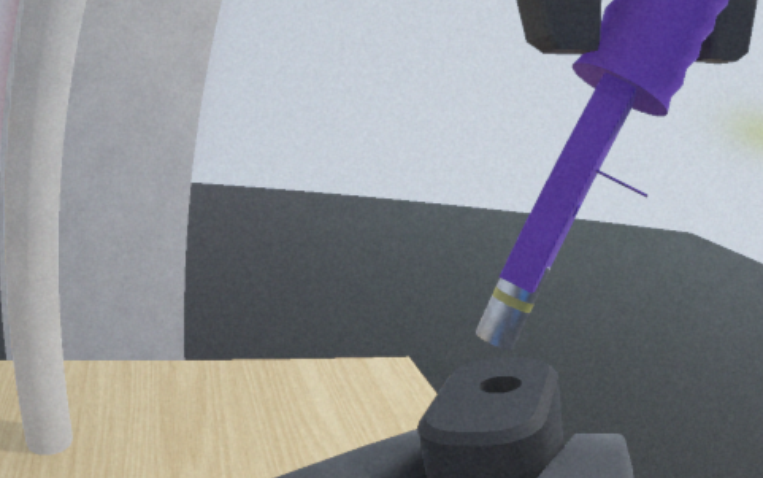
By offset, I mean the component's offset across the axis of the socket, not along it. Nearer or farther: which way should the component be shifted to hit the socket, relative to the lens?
Farther
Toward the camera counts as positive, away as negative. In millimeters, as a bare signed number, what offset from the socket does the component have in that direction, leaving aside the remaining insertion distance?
3.8
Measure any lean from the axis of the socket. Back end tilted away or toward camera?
away
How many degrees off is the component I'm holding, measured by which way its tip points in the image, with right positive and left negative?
-30.0°
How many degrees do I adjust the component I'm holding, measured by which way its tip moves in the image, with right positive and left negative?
30.0°
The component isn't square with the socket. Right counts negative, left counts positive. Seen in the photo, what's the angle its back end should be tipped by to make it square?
30.0°
